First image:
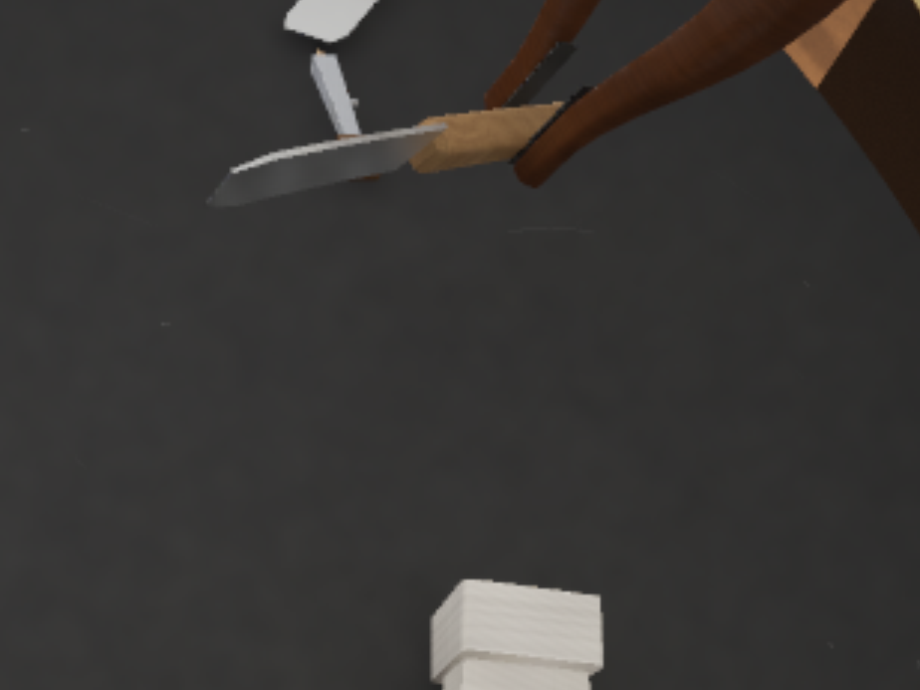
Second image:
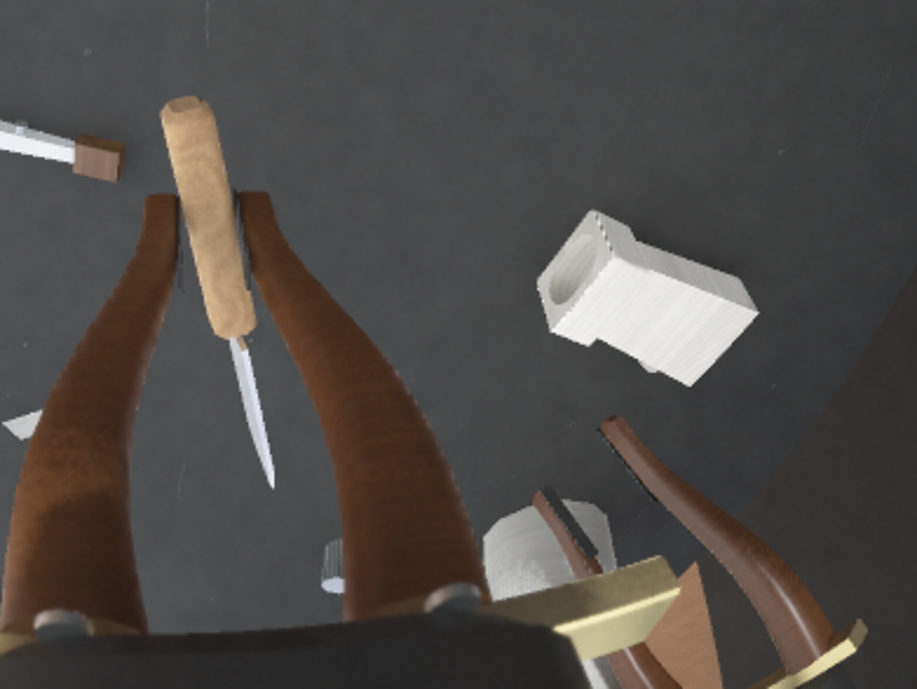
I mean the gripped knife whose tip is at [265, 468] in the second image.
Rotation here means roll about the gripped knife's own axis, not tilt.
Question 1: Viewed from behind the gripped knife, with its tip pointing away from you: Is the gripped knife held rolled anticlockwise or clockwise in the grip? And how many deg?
anticlockwise, 9.0°
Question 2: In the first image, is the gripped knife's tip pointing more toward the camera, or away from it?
toward
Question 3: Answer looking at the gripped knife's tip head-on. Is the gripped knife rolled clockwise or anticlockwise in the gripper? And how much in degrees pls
clockwise, 9.0°
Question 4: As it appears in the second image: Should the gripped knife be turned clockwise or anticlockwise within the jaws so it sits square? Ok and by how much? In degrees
clockwise, 9.0°
